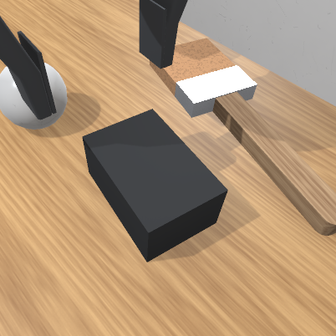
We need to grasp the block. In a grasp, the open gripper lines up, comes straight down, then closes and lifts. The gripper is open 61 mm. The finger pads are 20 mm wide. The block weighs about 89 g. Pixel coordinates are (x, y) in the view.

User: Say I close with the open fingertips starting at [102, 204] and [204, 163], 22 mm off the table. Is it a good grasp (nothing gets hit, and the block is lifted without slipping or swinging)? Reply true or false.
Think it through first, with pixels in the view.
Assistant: Way in: clear.
The fingers overlap it by 10 mm from their tips.
Width at the pads: 46 mm
Once gripped, the pads press on it head-on.
Weight: about 89 g
Center of mass: [150, 180], 7 mm horizontally from the middle of where it's gripped
The pads can hold that.
Answer: true
